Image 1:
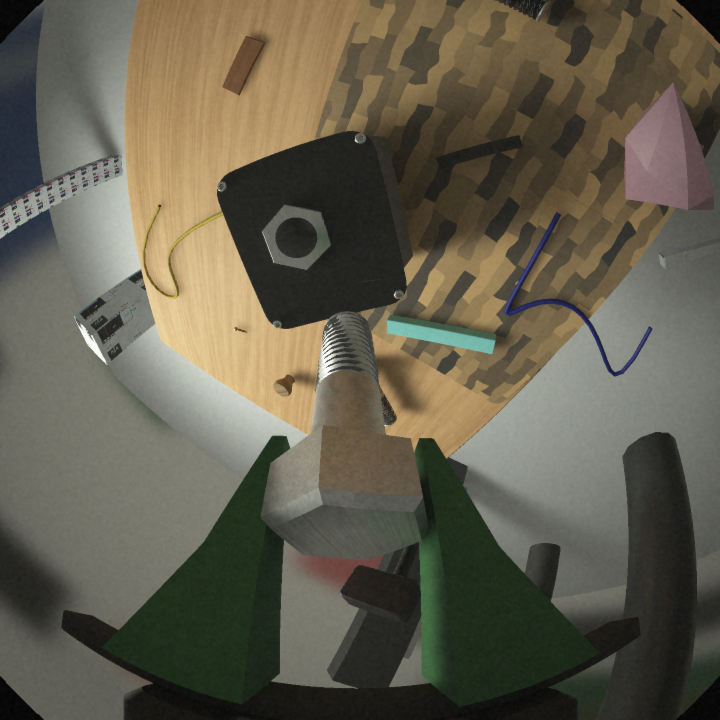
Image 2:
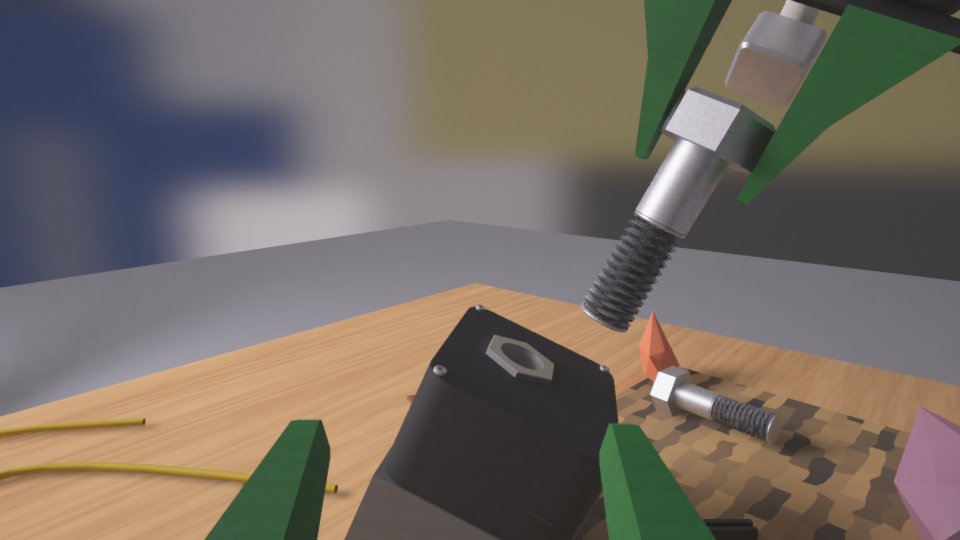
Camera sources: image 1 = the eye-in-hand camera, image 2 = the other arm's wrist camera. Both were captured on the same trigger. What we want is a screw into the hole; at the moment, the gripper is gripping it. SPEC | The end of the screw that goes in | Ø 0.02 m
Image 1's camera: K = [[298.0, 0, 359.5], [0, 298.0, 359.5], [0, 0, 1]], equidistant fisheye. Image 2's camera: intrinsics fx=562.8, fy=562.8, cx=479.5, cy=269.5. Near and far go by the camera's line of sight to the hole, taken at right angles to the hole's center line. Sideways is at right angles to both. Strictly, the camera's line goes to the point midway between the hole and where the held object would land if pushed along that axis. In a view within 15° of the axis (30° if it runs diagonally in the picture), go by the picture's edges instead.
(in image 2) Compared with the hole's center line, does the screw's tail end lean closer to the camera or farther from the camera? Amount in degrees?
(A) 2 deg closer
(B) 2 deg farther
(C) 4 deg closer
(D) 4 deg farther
B

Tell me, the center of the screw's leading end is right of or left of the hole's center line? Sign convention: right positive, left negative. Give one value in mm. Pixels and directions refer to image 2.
21.8

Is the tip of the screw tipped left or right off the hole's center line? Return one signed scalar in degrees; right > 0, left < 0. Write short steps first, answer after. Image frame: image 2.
Tip at (603, 318)
50 mm back along its center line: (674, 198)
If it were straight, that would be at (669, 196)
The difference has a component of 5.7 px right
At about 2.96 px/mm, that's 5.7 / 2.96 = 1.9 mm
Its tail end leans asin(1.9 / 50) = 2° that way, so its tip points left
Answer: -2

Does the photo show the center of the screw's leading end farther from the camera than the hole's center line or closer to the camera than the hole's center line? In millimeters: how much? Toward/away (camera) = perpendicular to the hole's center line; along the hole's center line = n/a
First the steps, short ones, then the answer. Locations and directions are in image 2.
Image 2: tip at (603, 318), hole at (522, 356)
Image 1: tip at (347, 331), hole at (295, 238)
Let g be the gap along the axis, d the offset away from image 2's camera, and s the offset to the right in image 2
s ≈ 21.8 mm
In image 2 it looks 26.1 mm out along the axis: 0.93 g + 0.38 d - 0.02 s = 26.1
In image 1 it looks 40.0 mm across the axis (right is positive): -0.8 d + 0.61 s = 40.0
Solving: g = 42.2 mm, d = -33.4 mm
Answer: closer, 33.4 mm
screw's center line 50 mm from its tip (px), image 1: (347, 420)
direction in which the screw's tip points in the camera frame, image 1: [-0.04, -0.56, 0.83]
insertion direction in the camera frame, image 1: [0.00, -0.59, 0.81]
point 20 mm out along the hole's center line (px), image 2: (541, 318)
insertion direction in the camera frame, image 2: [-0.40, 0.87, 0.28]
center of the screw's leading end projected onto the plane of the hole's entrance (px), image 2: (553, 410)
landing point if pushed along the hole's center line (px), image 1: (349, 291)
